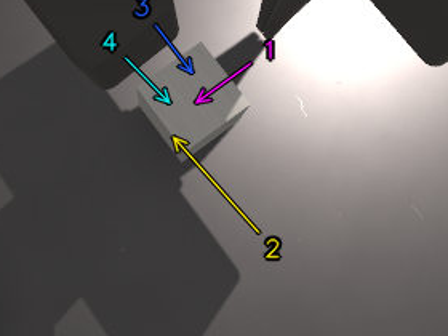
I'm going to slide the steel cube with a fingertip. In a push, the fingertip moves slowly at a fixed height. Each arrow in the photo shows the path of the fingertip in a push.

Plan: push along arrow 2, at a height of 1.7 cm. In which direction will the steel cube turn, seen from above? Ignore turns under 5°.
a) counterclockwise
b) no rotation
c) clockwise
c
